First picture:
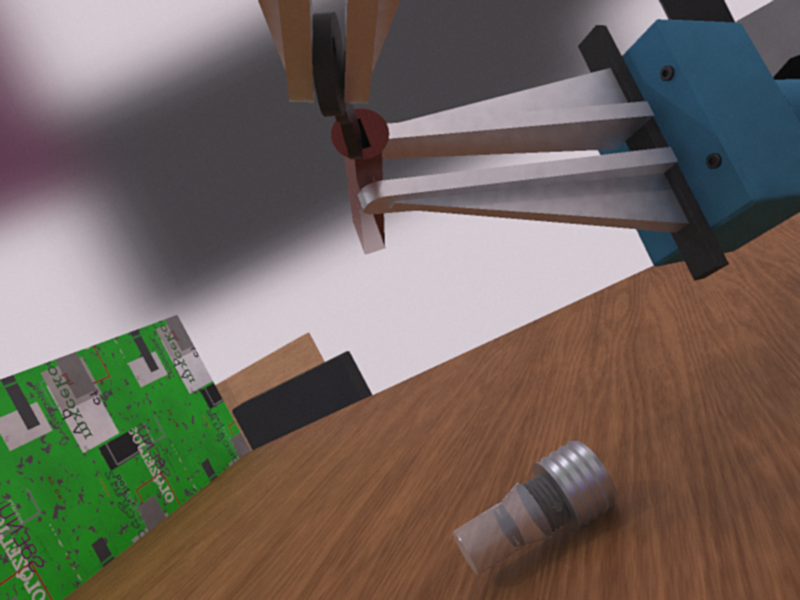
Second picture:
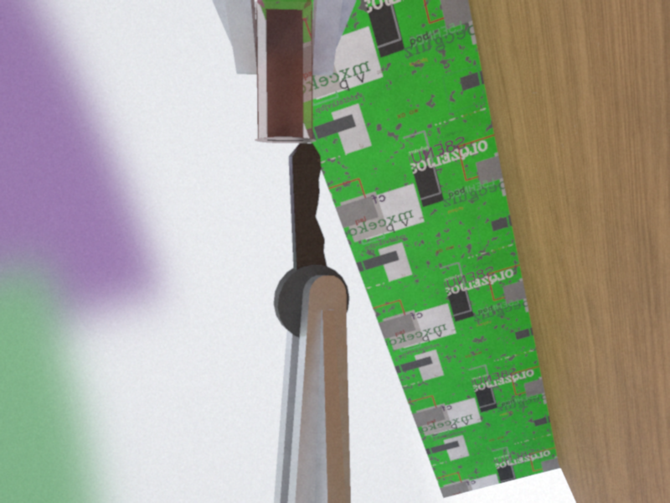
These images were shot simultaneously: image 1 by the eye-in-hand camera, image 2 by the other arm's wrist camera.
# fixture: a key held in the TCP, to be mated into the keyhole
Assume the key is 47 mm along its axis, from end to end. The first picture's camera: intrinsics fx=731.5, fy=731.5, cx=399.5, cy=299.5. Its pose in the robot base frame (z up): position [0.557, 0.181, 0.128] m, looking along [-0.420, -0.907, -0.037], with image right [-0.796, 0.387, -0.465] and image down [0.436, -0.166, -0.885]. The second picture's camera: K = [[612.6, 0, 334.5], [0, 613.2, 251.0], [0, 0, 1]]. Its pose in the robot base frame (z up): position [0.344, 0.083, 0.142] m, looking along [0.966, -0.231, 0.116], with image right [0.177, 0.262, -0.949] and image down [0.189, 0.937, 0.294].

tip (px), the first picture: (357, 152)
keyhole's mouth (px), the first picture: (360, 134)
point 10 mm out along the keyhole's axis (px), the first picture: (358, 111)
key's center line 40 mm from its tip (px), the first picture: (327, 59)
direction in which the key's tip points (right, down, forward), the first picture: [0.08, 0.24, 0.97]
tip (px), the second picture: (305, 142)
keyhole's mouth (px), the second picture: (285, 140)
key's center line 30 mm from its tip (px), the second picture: (310, 268)
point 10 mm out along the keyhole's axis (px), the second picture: (285, 184)
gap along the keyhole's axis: 0.000 m
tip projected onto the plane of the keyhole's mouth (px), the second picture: (305, 141)
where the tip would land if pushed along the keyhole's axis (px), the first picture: (357, 153)
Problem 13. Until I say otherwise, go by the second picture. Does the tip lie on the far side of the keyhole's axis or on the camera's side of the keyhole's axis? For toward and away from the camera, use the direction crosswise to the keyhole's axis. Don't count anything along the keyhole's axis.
far side
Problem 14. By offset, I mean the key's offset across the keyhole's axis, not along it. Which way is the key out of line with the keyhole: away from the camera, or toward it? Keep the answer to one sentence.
It is out of line away from the camera.
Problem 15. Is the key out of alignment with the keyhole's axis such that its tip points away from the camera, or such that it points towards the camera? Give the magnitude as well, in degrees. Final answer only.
towards, 6°
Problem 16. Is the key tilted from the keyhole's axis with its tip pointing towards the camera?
yes
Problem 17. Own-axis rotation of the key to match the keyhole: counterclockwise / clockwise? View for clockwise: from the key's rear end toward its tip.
counterclockwise
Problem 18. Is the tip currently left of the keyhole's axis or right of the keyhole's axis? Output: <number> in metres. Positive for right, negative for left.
+0.005
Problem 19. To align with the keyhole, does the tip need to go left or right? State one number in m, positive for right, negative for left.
-0.005
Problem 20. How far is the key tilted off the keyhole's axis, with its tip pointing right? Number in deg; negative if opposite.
-2
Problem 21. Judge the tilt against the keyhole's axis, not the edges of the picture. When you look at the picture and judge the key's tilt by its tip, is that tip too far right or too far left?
The tip is too far left.
